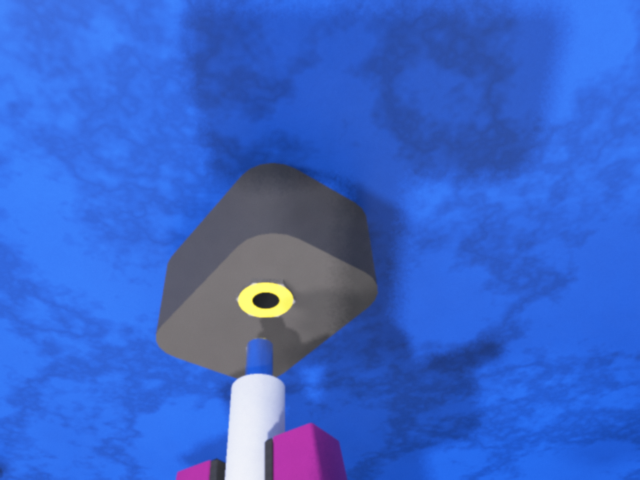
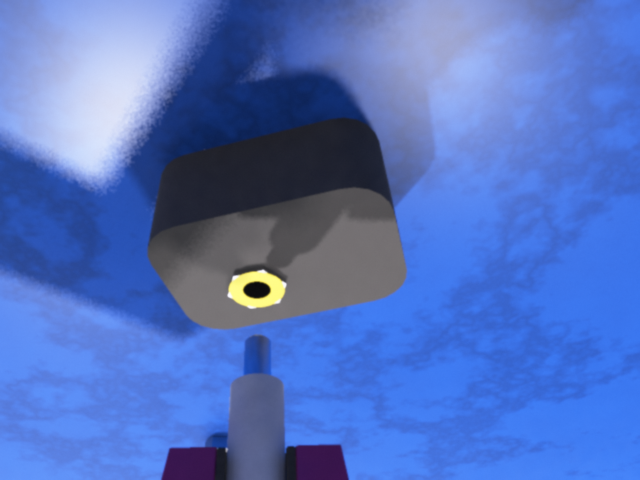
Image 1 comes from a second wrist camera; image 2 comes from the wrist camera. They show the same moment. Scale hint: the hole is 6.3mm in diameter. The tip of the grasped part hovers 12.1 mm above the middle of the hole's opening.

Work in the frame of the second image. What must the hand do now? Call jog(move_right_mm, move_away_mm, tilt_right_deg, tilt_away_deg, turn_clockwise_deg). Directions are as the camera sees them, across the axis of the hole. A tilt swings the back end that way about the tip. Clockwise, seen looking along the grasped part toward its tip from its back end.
jog(-0.4, -1.4, 0, -1, 0)
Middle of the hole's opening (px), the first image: (265,300)
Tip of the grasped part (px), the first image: (260,343)
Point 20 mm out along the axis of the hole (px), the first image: (265,378)
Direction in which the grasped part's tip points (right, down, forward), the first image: [-0.04, -0.70, 0.71]
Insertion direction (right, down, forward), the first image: [-0.06, -0.71, 0.70]
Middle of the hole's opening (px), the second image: (256,290)
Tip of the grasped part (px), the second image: (257,339)
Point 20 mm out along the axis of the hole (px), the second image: (255,368)
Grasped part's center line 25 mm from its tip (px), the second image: (256,457)
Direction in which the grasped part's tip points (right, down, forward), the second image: [-0.06, -0.74, 0.67]
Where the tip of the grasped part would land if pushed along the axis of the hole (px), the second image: (258,293)
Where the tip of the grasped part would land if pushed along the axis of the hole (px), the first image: (260,298)
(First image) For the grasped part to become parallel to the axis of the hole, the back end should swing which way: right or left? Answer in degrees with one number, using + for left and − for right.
-0.9
